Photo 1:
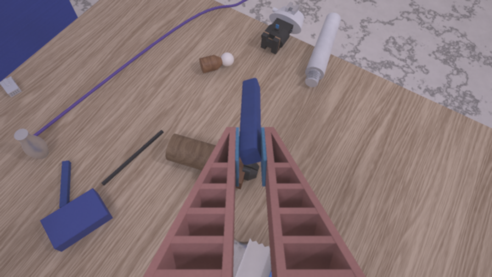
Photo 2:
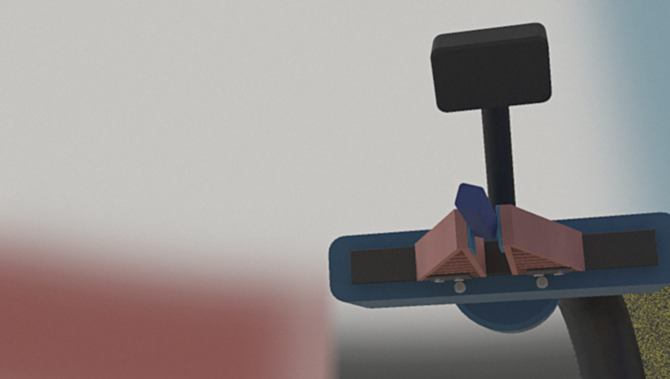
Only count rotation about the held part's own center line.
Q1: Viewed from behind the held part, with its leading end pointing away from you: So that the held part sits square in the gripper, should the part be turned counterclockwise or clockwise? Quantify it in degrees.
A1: 18° clockwise
